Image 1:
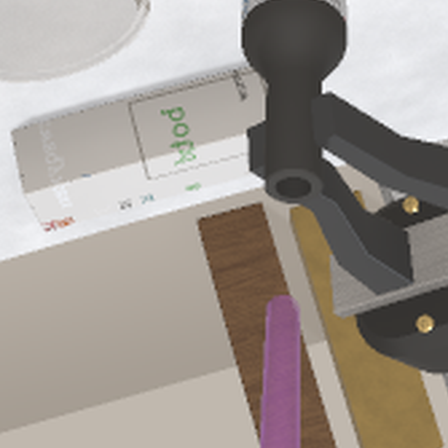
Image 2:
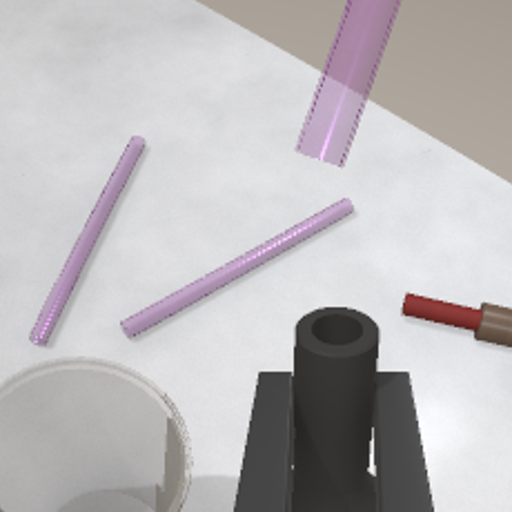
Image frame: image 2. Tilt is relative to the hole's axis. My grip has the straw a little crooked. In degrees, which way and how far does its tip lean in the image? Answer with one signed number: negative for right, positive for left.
17.4°
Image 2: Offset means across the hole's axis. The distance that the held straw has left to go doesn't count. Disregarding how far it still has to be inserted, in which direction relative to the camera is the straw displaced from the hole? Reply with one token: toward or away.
toward
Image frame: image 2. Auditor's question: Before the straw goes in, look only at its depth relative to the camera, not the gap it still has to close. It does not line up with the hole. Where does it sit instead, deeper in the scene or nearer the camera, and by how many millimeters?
Nearer the camera, 1 mm
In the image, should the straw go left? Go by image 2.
No
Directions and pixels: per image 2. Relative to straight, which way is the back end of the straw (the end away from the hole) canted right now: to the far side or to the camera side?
Far side
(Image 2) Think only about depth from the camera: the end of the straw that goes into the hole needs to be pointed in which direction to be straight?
Away from the camera
